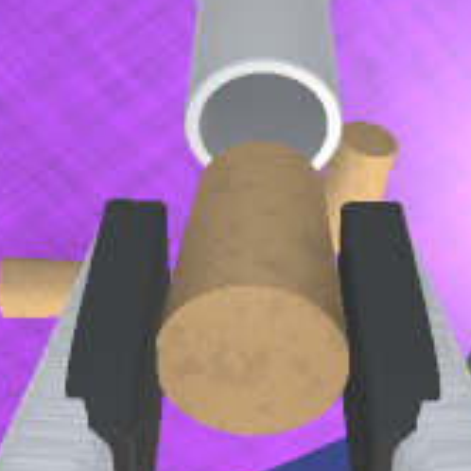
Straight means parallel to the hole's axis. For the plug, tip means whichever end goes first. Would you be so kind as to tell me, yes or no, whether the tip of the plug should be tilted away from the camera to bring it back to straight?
No

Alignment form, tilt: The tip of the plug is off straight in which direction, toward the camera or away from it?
The tip is off straight by 10.1° away from the camera.

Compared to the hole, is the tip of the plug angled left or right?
Right.

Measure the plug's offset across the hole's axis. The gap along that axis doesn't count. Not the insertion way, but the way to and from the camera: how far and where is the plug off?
2.2 mm too close to the camera

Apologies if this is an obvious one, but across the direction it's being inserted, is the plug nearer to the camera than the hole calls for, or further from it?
nearer

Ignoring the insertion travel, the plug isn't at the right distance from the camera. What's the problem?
It's too close to the camera.
